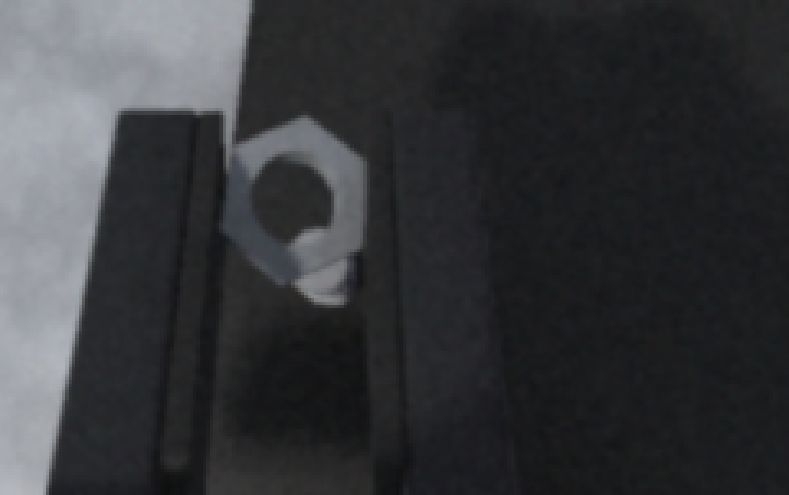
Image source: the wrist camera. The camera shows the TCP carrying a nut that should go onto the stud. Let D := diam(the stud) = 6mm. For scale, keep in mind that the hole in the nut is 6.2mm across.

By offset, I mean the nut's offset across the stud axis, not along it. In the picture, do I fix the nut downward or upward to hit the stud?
Fix it downward in the picture.

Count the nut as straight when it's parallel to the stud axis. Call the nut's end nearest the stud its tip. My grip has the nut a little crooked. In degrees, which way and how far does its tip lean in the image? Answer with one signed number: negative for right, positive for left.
8°

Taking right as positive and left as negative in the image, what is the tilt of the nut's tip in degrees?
-8°
